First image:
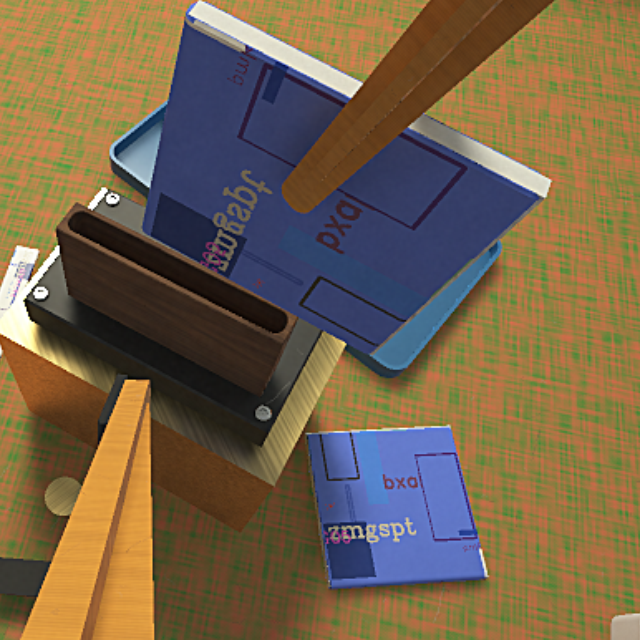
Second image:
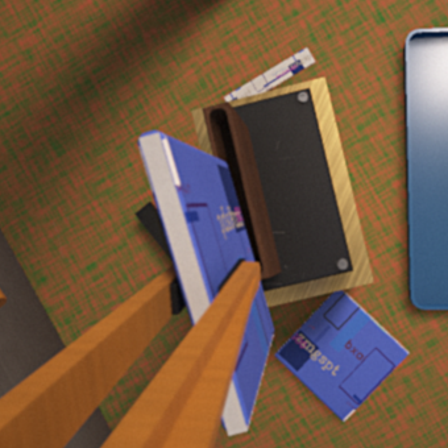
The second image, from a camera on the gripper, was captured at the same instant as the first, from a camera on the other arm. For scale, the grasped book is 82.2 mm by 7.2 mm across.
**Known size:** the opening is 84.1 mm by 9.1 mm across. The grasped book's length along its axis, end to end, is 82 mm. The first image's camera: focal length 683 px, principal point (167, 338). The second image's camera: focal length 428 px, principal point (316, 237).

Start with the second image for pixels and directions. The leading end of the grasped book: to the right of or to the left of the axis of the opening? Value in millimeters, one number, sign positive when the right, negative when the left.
7.2
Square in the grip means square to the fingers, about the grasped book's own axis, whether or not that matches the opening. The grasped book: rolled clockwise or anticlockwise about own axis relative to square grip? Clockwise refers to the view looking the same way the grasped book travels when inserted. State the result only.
anticlockwise
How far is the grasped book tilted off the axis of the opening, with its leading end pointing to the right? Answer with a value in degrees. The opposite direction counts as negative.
-3
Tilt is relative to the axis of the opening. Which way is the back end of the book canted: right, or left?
It's canted right.
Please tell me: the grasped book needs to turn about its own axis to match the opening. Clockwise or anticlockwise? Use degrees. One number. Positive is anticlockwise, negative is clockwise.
-2
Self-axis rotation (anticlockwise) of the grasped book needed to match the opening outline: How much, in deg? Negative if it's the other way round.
-2
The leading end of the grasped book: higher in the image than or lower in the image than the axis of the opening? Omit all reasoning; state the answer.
lower
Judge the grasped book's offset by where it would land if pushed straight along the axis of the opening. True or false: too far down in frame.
True
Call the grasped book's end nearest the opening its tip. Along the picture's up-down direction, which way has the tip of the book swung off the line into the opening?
Upward
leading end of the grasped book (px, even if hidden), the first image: (257, 285)
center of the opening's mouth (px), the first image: (174, 269)
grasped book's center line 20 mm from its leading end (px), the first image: (276, 252)
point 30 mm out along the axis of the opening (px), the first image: (178, 217)
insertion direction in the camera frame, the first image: [-0.03, 0.43, 0.90]
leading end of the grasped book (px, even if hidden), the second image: (243, 250)
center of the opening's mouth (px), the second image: (235, 192)
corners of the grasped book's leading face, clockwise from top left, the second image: (212, 165), (224, 162), (273, 332), (261, 335)
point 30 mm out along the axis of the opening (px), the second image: (218, 183)
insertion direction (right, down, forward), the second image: [0.04, 0.02, 1.00]
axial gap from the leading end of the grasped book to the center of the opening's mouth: 14.4 mm
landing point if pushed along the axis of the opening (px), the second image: (249, 249)
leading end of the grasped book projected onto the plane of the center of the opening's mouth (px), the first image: (251, 307)
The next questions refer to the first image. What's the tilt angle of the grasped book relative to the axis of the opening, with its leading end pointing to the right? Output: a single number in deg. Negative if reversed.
-7
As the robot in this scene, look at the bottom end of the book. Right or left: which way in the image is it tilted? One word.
left
